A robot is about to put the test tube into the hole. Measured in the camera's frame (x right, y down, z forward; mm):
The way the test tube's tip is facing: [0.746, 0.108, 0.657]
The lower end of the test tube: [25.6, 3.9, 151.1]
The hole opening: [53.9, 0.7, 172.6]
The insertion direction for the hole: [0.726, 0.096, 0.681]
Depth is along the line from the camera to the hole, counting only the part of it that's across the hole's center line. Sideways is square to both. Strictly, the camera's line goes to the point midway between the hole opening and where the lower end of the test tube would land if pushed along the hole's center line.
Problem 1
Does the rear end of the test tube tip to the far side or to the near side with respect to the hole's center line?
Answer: far side
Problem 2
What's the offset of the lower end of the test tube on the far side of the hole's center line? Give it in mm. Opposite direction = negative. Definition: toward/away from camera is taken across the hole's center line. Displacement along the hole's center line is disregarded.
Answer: +2.9
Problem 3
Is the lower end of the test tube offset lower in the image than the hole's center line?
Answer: yes
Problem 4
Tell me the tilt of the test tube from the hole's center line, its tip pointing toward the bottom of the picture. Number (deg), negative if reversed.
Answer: 0
